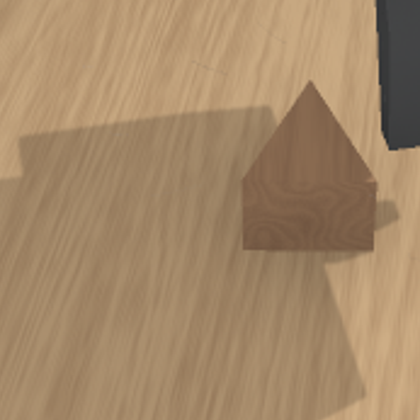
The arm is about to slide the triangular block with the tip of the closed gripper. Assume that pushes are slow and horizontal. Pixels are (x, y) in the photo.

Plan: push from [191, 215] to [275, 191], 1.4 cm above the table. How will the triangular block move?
It slides, and turns counterclockwise by about 30° (seen from above).
